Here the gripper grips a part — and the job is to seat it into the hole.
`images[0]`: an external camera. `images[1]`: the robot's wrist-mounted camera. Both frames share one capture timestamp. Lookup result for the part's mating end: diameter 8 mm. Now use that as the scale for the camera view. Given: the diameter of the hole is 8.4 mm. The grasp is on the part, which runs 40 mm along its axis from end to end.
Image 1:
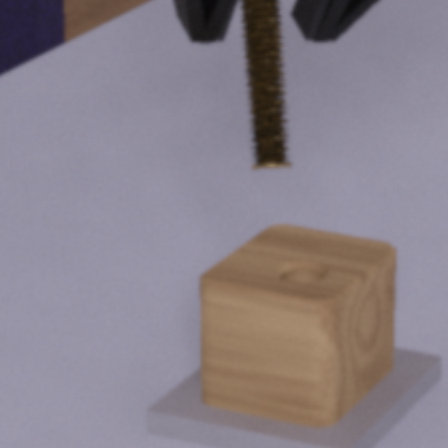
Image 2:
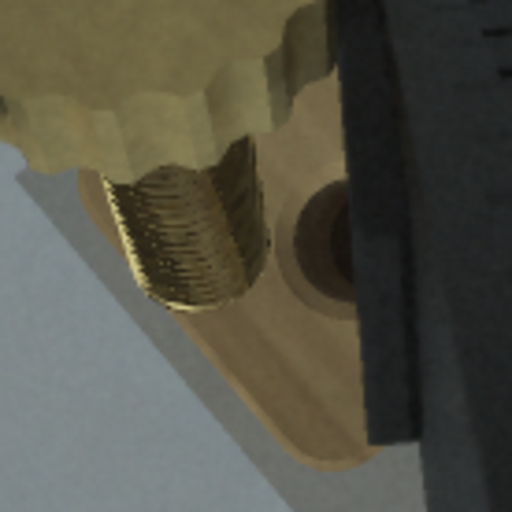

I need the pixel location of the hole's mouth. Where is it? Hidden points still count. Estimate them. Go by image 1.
x=302, y=271
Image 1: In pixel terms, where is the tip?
x=271, y=168
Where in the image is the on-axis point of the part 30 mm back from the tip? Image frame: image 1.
x=260, y=4
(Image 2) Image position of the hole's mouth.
x=354, y=239
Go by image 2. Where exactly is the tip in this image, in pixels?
x=199, y=247
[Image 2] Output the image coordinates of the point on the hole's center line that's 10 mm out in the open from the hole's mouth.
x=338, y=238
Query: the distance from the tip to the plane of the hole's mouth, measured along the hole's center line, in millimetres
21.8 mm
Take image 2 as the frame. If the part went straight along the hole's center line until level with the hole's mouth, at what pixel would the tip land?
x=256, y=247
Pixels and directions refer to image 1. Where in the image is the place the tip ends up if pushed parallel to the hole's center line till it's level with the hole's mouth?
x=271, y=277
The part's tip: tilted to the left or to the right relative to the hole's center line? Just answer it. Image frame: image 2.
left
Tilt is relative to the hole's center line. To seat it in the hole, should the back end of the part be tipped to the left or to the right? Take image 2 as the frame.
left
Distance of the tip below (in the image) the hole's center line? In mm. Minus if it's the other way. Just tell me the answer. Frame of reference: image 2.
+0.5
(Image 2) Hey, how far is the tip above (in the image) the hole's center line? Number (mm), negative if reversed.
-0.5
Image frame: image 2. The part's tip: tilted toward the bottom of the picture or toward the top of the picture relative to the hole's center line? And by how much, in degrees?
down, 20°
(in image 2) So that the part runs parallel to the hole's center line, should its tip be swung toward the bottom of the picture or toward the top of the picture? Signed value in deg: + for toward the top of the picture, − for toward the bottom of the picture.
+20
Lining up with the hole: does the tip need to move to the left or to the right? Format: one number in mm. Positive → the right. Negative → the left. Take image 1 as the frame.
+5.8
